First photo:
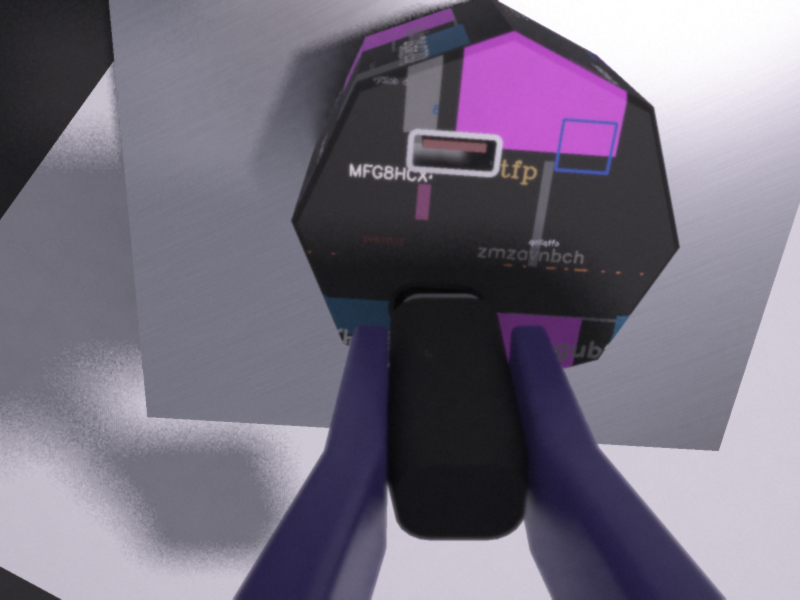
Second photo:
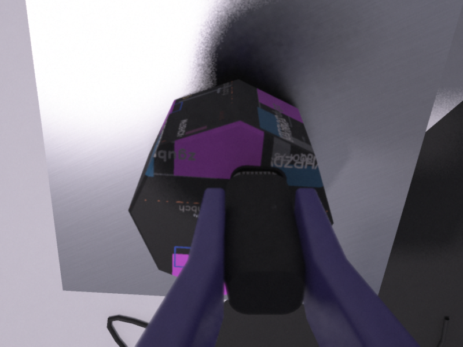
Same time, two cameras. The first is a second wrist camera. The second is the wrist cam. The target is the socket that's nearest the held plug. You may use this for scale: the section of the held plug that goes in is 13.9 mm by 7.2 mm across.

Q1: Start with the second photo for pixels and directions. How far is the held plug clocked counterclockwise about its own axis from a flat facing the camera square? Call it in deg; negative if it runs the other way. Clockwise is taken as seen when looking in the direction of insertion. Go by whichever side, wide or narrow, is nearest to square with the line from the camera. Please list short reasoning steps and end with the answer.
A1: Across its leading end, its midline runs from (231, 182) to (280, 182)
Square to the camera, that would run from (231, 184) to (280, 180)
So it's rolled about 6° clockwise
Answer: -6

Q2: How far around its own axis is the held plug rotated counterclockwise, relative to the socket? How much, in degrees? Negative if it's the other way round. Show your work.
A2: Across its leading end, its midline runs from (231, 182) to (280, 182)
Matched to the socket, that would run from (231, 180) to (280, 184)
So it's rolled about 4° counterclockwise
Answer: 4

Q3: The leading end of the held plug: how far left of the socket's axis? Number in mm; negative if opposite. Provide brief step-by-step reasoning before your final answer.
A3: Leading end at (255, 182), socket at (258, 180)
Gap along the axis ≈ 1.1 mm
Pushed straight in, it lands at (255, 180)
Its miss has a component of 2.7 px left
Scale that way ≈ 3.48 px/mm
Offset = 2.7 / 3.48 = 0.8 mm
Answer: 0.8

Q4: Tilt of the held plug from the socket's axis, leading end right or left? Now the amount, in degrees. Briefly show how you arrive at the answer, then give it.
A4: Leading end at (255, 182)
30 mm back along its center line: (261, 246)
If it were straight, that would be at (261, 246)
The difference has a component of 0.0 px right
At about 4.39 px/mm, that's 0.0 / 4.39 = 0.0 mm
Its back end leans asin(0.0 / 30) = 0° that way
Answer: 0 degrees

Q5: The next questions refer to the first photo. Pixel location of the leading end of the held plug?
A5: (442, 312)

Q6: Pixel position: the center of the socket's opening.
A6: (437, 309)

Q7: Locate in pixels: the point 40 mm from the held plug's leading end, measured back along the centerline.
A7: (457, 473)

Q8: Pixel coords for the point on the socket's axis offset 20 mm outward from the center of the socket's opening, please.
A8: (442, 375)

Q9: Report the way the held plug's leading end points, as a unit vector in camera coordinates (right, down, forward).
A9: [0.00, -0.47, 0.88]

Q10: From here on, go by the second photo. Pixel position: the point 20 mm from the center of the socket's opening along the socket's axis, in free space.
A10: (262, 219)

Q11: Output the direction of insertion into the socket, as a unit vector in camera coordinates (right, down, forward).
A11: [0.00, -0.47, 0.88]

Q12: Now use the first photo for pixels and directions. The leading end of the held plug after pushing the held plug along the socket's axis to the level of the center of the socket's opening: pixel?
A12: (442, 309)
